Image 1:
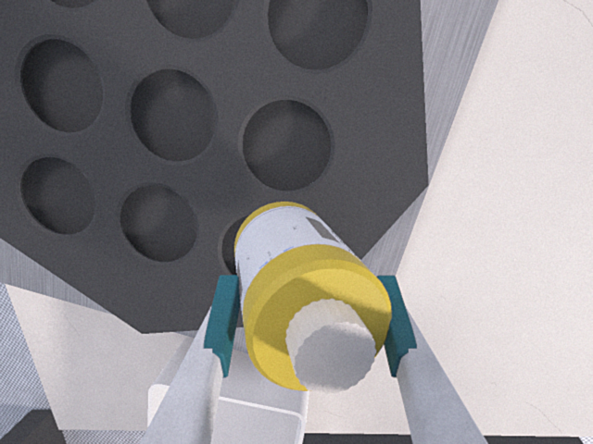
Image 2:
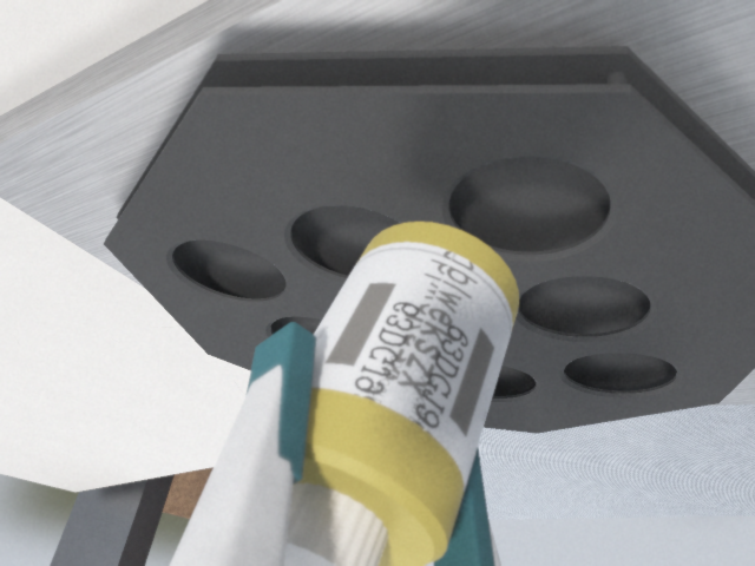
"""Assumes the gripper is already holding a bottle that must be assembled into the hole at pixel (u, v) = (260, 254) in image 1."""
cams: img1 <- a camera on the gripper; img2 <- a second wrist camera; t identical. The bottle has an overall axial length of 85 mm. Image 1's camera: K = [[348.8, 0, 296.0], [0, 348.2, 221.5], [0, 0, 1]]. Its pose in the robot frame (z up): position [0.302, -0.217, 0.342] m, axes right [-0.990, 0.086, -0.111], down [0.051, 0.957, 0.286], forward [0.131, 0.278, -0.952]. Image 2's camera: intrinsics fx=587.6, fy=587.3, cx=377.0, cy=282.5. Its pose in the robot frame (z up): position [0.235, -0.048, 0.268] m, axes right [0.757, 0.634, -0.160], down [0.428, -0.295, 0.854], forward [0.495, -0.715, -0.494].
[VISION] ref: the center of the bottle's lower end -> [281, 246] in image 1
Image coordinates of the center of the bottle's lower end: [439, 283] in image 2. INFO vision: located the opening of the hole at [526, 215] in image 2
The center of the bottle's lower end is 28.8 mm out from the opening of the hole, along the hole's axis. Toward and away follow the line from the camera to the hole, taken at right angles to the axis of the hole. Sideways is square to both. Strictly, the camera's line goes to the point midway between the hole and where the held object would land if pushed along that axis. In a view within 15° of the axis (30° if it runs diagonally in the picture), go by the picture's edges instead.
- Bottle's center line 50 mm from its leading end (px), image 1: [305, 295]
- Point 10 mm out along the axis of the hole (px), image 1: [256, 260]
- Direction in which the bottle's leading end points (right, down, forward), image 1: [-0.21, -0.30, 0.93]
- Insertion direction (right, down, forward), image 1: [0.11, -0.29, 0.95]
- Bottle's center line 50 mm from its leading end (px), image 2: [376, 424]
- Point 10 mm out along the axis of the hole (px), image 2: [525, 241]
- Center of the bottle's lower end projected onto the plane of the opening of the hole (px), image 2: [449, 204]
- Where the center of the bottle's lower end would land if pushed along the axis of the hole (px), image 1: [289, 228]

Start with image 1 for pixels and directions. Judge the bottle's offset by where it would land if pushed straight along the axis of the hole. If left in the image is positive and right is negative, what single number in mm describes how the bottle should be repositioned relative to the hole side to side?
+8.3 mm

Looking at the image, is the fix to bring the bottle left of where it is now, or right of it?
The fix is to bring it left.

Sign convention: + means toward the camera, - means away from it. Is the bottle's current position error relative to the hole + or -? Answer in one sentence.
The error is +.

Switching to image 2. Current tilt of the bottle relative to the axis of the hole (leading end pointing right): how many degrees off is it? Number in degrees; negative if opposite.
11
